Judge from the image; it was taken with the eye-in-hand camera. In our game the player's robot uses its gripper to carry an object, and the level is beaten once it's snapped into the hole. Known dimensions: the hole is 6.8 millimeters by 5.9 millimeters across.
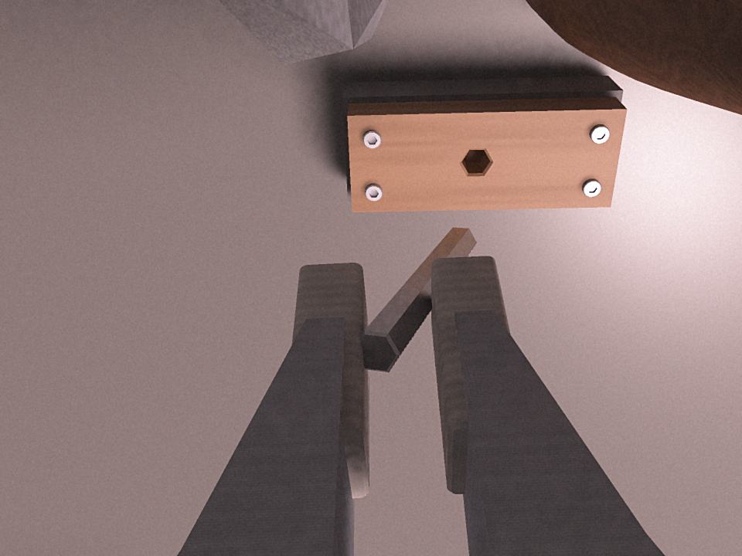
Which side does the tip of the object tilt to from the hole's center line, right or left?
right
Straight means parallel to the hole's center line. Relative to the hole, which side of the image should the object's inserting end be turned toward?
Left
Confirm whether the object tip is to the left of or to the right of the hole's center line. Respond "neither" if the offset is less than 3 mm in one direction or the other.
left
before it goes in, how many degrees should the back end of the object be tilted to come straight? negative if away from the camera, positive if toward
-17°
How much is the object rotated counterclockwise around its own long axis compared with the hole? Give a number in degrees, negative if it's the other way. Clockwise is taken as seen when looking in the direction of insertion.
2
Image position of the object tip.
(461,241)
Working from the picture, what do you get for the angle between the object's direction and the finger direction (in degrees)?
30
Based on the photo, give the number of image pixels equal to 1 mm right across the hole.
4.3
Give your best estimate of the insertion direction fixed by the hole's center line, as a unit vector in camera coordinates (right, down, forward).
[0.02, -0.53, 0.85]
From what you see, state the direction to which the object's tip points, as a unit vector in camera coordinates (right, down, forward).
[0.32, -0.32, 0.89]
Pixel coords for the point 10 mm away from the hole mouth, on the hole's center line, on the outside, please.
(481,179)
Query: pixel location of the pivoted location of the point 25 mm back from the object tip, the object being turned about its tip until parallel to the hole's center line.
(476,317)
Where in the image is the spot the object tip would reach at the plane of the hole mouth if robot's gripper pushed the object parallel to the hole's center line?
(445,163)
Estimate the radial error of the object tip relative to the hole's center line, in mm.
7
